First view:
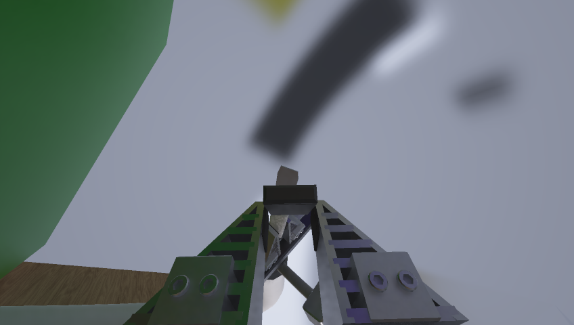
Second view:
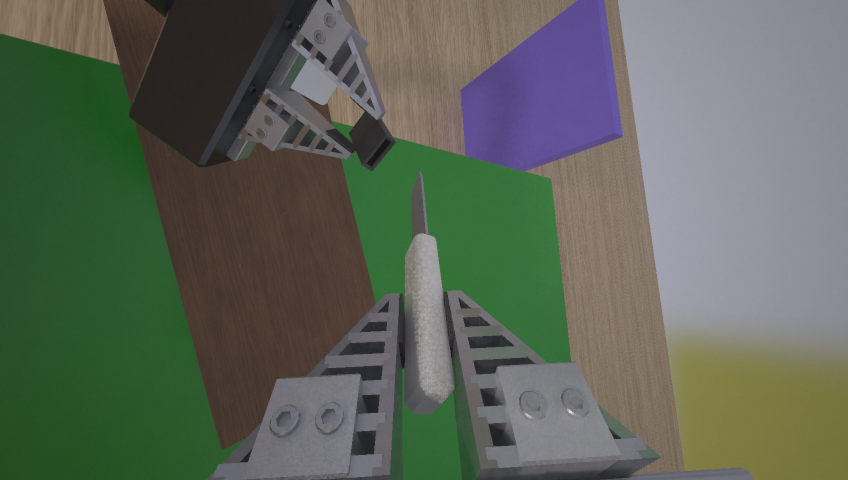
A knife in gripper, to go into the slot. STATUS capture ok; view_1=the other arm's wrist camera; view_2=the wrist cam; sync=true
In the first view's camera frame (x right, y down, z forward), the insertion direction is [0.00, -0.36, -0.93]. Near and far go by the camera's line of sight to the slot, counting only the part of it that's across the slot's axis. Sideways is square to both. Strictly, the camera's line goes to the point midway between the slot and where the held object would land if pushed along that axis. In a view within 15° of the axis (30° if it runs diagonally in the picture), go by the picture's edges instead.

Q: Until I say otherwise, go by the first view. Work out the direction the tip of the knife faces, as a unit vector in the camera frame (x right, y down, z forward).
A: [0.12, -0.63, -0.77]
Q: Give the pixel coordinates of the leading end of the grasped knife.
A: [289, 168]
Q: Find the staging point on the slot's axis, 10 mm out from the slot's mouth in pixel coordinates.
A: [288, 210]
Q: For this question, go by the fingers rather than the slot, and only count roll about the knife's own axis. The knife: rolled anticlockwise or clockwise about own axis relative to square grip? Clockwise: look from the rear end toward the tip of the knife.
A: clockwise
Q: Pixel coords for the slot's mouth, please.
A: [289, 208]
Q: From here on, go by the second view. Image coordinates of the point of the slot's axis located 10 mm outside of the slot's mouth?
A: [383, 163]
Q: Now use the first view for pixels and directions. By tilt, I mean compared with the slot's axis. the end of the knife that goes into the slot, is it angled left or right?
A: right
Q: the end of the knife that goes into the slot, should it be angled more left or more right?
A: left
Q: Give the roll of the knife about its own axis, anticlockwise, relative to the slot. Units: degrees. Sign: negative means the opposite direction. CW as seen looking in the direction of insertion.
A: 22
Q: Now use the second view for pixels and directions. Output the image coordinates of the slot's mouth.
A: [378, 153]
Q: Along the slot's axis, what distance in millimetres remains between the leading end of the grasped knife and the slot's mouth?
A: 4.9 mm
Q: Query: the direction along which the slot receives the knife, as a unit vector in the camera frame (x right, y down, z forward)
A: [-0.35, -0.68, 0.65]
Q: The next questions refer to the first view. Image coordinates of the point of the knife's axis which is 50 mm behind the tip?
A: [281, 204]
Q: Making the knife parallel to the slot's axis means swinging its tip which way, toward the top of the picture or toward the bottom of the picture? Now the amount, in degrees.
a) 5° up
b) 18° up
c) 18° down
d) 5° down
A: c
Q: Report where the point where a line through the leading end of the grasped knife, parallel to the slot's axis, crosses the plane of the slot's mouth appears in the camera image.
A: [289, 166]
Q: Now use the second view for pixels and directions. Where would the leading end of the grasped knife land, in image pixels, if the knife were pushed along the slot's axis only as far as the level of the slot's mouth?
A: [413, 175]
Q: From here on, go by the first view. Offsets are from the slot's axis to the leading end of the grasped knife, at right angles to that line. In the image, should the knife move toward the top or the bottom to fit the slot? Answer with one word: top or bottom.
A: bottom
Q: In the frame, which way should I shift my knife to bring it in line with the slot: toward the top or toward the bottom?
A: bottom
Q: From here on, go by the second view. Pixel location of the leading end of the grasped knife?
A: [416, 180]
